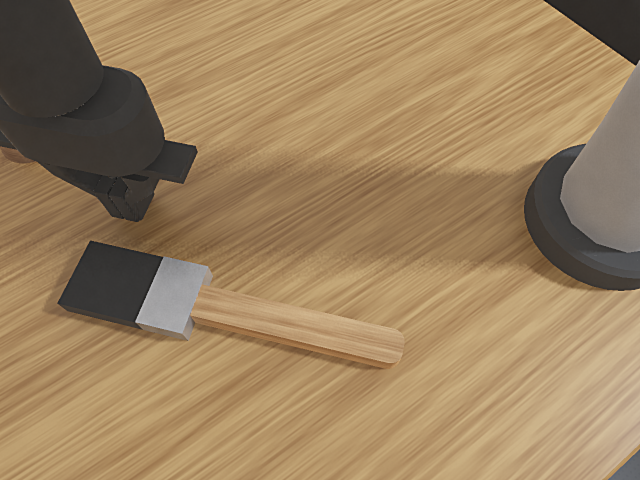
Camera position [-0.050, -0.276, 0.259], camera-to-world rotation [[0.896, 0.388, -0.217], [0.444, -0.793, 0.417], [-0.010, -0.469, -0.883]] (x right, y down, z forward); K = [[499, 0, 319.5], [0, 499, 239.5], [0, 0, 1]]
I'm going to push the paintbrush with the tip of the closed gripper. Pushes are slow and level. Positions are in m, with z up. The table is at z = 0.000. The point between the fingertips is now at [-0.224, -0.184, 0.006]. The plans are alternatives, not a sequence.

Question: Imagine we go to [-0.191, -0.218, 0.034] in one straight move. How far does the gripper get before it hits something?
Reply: All the way

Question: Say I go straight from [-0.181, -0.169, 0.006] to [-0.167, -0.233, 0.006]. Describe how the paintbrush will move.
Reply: It slides, and turns counterclockwise by about 20° (seen from above).

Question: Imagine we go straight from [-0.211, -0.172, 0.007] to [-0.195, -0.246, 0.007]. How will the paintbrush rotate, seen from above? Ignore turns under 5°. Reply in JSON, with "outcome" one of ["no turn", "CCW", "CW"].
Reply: {"outcome": "CCW"}

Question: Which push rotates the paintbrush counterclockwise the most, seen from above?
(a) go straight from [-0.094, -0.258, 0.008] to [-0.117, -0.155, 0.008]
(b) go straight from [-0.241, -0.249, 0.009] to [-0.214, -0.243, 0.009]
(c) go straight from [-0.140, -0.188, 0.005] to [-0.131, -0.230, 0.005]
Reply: (a)

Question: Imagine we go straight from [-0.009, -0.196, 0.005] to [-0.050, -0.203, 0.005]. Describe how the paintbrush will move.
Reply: It slides along with almost no turn.

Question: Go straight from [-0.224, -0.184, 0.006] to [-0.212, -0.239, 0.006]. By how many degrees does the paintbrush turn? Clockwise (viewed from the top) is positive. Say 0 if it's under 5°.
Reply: -19
